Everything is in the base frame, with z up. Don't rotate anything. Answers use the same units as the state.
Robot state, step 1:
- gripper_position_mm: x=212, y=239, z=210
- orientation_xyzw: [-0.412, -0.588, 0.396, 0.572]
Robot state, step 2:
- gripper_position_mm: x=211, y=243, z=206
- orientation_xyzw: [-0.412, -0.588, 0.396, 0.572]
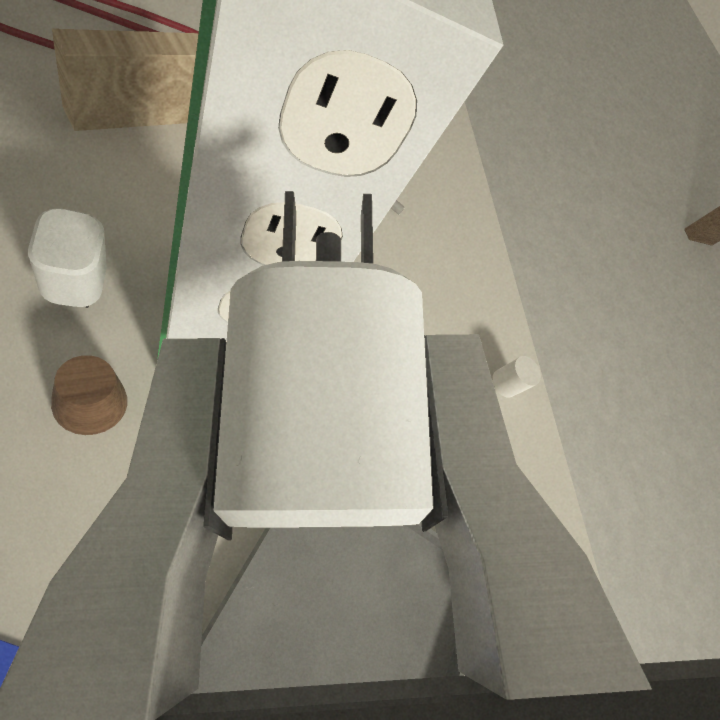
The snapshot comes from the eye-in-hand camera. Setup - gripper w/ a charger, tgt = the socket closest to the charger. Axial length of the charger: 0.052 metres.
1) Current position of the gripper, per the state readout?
x=211, y=243, z=206

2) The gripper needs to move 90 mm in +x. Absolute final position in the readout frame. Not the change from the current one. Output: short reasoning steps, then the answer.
Now at x=211, y=243, z=206
Move by x=90, y=0, z=0
x: 211 + 90 = 301
y: 243 + 0 = 243
z: 206 + 0 = 206
Answer: x=301, y=243, z=206
